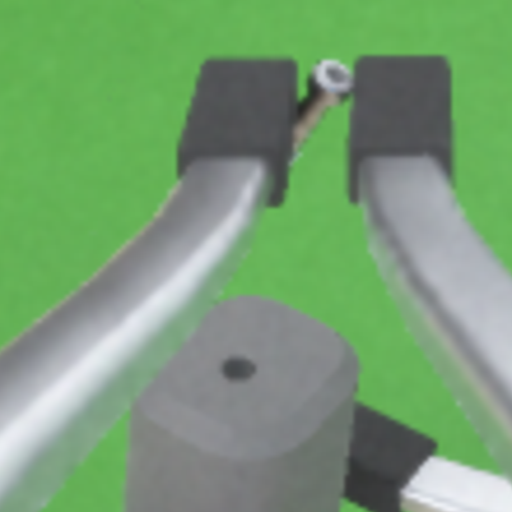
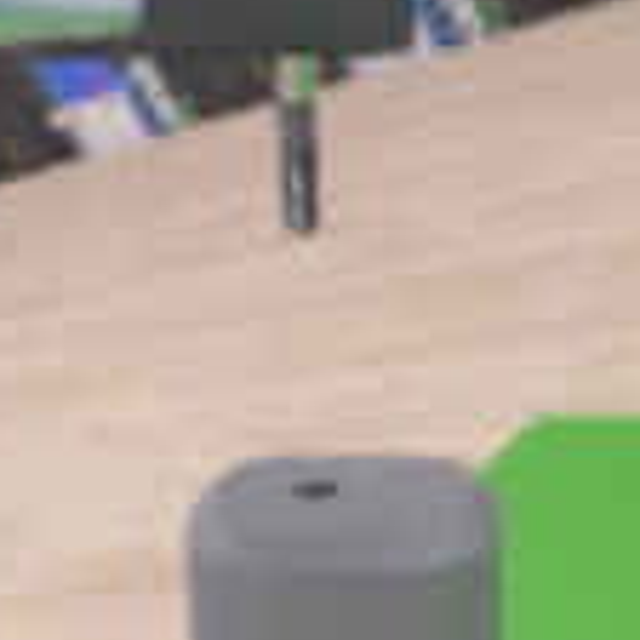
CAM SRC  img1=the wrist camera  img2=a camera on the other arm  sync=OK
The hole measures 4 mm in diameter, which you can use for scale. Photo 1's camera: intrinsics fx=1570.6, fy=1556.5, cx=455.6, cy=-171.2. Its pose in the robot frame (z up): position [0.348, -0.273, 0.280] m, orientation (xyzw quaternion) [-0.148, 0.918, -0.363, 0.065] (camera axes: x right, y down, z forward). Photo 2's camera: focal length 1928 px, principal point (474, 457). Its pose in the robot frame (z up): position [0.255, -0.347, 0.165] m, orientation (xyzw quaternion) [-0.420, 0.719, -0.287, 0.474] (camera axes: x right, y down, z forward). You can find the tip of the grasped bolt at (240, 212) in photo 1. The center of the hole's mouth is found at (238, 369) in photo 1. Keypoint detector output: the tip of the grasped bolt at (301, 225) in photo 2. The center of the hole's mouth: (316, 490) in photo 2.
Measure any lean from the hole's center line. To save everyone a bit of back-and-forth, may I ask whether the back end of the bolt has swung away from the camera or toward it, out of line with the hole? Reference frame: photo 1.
Toward

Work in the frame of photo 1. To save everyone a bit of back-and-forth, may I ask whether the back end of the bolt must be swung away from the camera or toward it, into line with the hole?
Away

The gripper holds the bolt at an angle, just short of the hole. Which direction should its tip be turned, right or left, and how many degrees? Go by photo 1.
Right, 21.3 degrees

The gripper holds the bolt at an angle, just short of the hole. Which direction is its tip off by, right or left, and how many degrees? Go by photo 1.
Left, 21.3 degrees

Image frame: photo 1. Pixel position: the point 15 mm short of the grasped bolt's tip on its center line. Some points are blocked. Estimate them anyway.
(302, 123)

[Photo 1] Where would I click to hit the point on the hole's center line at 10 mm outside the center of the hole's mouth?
(245, 297)

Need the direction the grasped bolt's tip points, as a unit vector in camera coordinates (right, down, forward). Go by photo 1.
[-0.49, 0.74, 0.46]

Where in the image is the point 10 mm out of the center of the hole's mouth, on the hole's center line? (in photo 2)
(312, 370)

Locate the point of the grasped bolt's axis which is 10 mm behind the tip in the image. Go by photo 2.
(297, 115)

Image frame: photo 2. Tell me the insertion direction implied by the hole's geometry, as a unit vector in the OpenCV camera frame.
[0.00, 0.94, 0.34]

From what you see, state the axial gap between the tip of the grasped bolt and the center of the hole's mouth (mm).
21 mm

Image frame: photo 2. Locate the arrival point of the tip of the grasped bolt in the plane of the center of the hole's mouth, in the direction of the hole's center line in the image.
(309, 484)

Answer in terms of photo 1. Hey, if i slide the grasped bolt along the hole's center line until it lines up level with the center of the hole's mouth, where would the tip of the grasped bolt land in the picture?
(225, 367)

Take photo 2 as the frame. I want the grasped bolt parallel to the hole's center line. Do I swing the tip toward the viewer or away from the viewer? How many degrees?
Toward, 24.0°

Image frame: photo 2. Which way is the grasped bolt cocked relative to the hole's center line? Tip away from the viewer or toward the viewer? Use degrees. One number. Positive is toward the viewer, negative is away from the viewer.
-24.0
